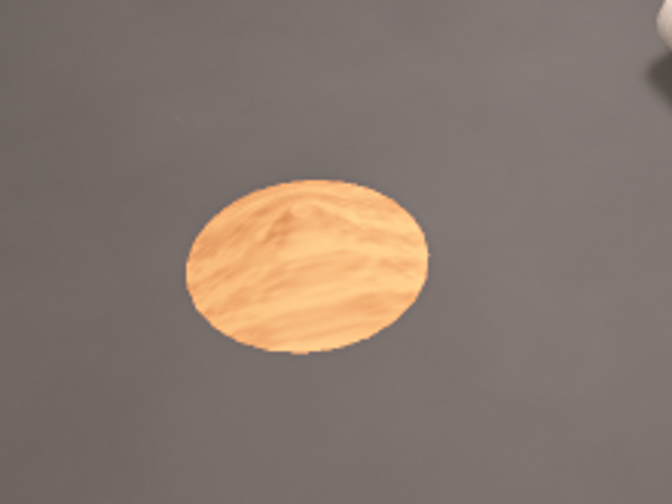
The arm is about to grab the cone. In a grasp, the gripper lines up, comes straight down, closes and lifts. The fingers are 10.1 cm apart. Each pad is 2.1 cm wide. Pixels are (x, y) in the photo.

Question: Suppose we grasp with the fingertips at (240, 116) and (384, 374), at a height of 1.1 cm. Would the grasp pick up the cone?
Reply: No
